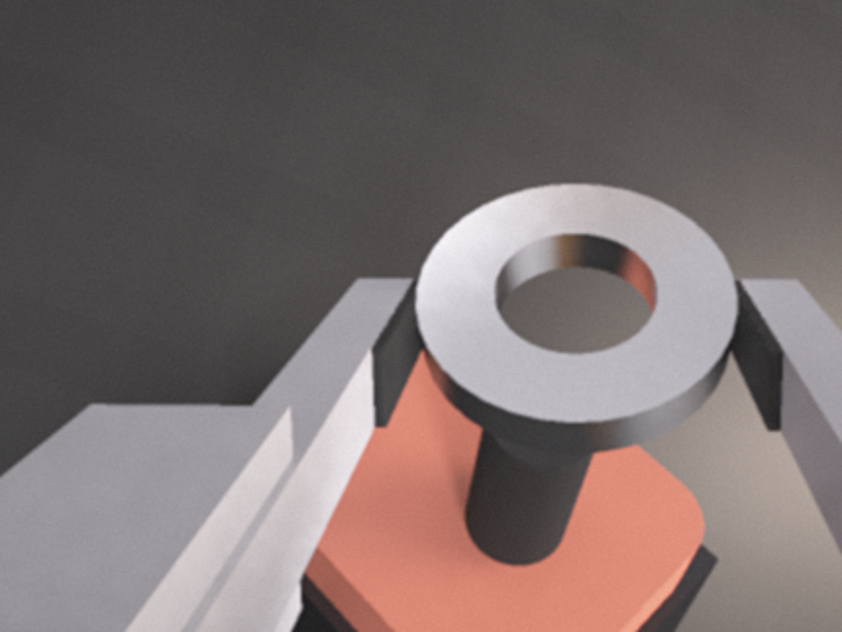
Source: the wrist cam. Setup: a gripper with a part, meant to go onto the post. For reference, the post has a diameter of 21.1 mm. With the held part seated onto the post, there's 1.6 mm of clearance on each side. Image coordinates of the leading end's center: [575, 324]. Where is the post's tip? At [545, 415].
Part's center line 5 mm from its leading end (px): [575, 302]
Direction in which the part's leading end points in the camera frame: [0.03, 0.72, 0.69]
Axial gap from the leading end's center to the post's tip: 32.6 mm
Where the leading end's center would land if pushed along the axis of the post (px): [542, 437]
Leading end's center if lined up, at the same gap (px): [577, 300]
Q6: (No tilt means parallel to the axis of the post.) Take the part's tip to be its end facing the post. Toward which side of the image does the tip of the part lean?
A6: Right
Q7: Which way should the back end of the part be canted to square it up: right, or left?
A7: It should be canted right.
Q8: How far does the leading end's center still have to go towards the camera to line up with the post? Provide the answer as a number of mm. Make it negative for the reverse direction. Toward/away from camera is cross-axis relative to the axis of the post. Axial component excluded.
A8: -4.7
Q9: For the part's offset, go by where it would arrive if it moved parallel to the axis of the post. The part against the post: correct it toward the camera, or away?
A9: away
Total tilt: 11 degrees
